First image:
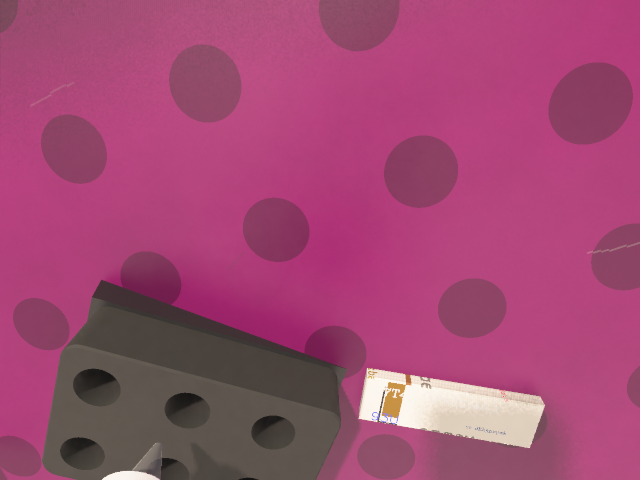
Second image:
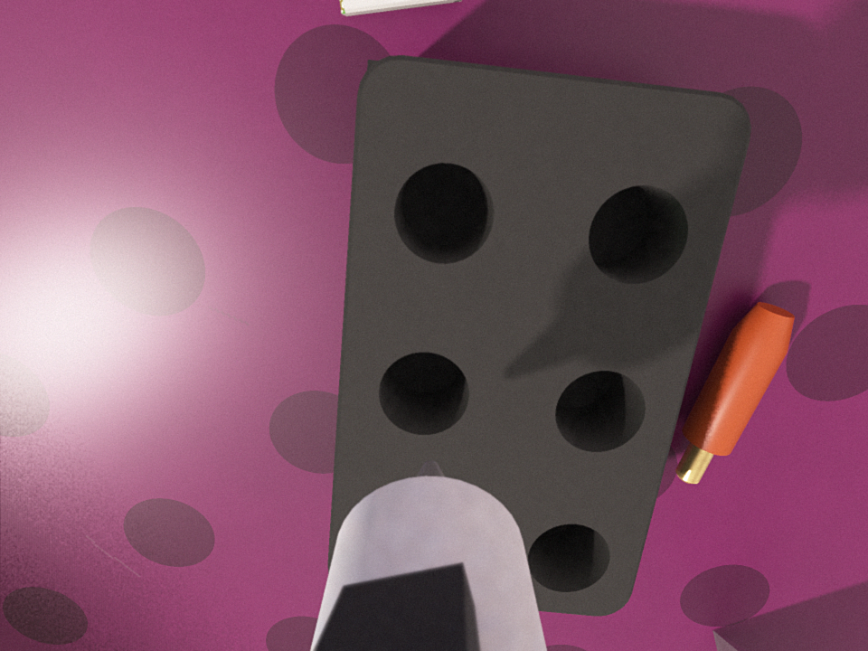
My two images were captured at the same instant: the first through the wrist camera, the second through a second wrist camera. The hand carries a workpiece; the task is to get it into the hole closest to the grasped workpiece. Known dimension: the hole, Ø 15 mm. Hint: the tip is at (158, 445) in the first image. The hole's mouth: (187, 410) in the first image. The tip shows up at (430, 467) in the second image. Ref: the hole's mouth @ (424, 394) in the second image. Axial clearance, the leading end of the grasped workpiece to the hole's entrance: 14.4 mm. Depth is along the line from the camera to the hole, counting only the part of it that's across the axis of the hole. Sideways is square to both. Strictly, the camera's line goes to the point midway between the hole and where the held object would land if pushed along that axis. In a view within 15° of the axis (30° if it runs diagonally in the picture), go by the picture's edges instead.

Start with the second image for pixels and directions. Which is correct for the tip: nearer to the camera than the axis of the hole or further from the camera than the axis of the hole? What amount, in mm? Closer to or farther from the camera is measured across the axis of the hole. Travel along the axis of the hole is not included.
5.0 mm further
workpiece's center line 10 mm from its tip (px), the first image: (146, 473)
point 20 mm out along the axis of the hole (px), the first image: (170, 460)
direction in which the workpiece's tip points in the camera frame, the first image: [0.00, -0.37, 0.93]
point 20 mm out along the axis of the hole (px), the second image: (420, 457)
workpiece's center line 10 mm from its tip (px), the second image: (430, 511)
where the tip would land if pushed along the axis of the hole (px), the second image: (431, 421)
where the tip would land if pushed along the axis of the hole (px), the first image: (171, 411)

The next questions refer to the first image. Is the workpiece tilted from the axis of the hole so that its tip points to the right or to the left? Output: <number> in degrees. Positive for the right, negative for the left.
1
